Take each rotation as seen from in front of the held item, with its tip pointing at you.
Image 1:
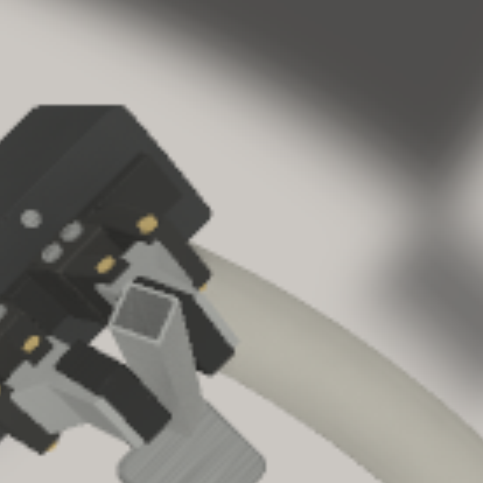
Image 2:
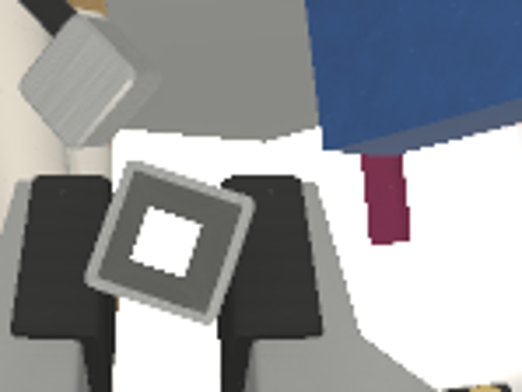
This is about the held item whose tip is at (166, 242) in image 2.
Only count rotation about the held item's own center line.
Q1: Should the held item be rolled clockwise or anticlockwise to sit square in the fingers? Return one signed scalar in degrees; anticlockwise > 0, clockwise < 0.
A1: -19

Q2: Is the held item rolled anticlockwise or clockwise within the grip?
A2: anticlockwise

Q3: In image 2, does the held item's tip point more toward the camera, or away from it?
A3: away
